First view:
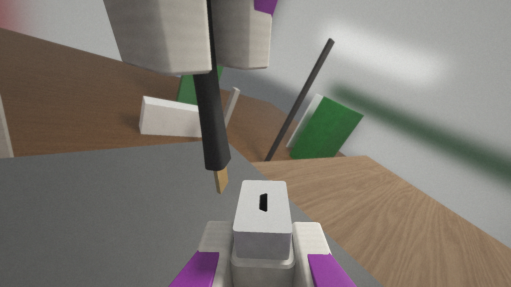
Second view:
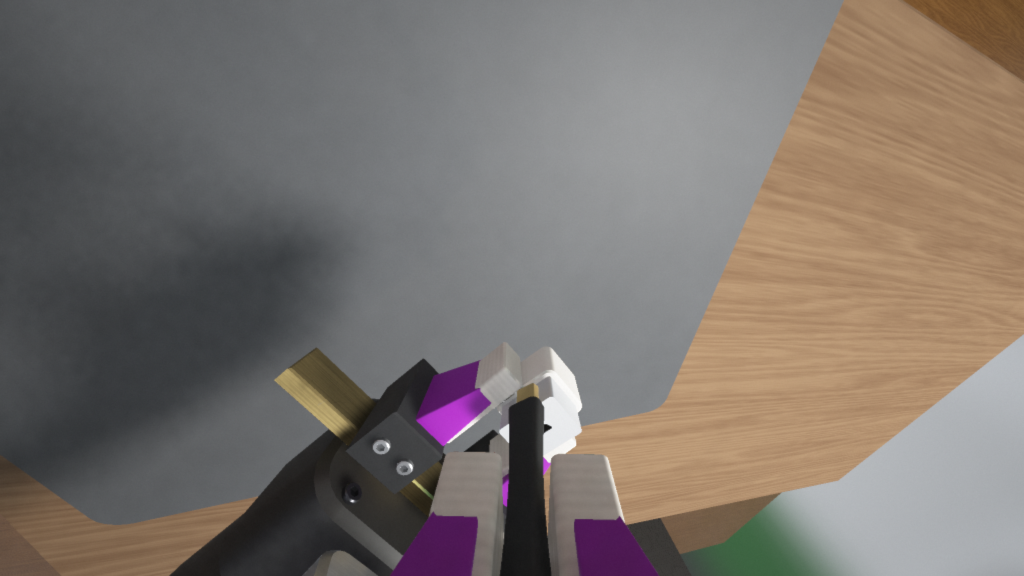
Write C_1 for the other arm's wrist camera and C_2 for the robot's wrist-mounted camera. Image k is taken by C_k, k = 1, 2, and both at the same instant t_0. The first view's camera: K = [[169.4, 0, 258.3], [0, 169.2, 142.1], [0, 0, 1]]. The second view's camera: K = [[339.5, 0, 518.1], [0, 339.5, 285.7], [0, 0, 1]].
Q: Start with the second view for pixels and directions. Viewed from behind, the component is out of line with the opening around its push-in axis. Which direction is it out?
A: Clockwise
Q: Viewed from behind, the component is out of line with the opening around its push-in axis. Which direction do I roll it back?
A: Counterclockwise
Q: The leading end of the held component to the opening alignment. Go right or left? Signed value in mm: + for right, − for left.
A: 2.9
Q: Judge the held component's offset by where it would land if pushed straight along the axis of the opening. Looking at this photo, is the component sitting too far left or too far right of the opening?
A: It's sitting too far left.
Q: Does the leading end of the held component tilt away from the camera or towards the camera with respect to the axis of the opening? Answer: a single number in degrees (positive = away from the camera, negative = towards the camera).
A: 0.7
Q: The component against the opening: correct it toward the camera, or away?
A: away
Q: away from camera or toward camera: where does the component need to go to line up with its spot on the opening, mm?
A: away from camera, 11.8 mm
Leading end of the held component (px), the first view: (222, 187)
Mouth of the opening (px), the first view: (263, 201)
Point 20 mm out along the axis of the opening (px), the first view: (263, 125)
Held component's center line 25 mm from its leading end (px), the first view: (208, 93)
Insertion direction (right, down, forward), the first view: [0.01, 0.90, 0.44]
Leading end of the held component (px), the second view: (526, 388)
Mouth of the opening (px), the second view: (540, 431)
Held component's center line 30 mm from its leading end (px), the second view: (525, 502)
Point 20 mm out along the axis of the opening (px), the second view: (544, 505)
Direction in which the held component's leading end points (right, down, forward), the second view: [0.03, -0.26, 0.97]
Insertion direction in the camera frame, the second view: [0.02, -0.27, 0.96]
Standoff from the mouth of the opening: 0.2 mm
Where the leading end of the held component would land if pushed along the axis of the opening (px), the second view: (526, 388)
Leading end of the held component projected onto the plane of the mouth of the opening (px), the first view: (222, 188)
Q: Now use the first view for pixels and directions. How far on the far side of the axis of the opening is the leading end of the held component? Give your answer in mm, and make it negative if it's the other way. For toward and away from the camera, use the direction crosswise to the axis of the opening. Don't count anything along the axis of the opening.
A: 6.6
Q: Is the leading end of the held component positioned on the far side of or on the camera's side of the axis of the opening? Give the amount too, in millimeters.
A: Far side, 6.6 mm
